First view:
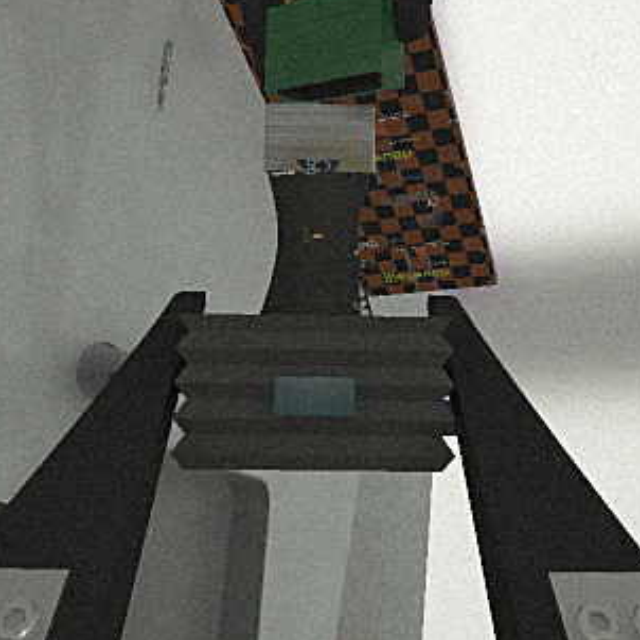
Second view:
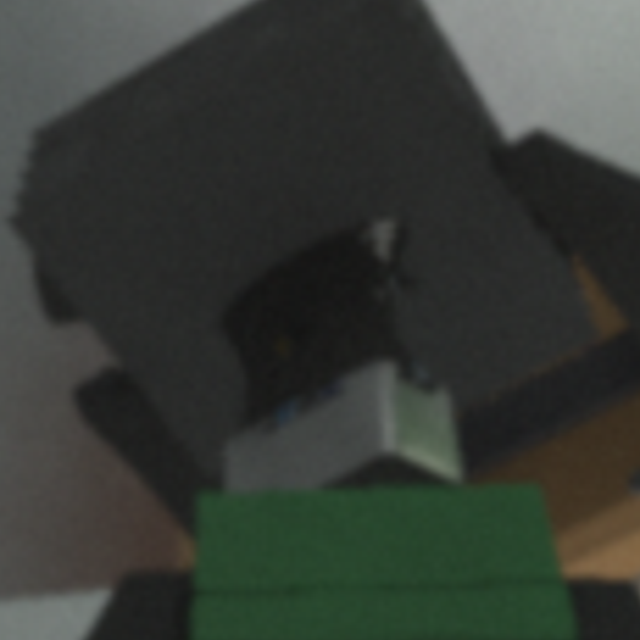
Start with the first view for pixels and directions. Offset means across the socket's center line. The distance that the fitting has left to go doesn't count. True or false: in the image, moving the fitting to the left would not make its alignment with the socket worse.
False
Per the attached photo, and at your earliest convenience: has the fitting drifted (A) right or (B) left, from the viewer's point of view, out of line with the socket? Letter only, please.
B
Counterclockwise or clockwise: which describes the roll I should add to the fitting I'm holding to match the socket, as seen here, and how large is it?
Counterclockwise, 31°.
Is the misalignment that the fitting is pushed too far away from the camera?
Yes
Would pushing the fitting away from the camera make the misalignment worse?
Yes
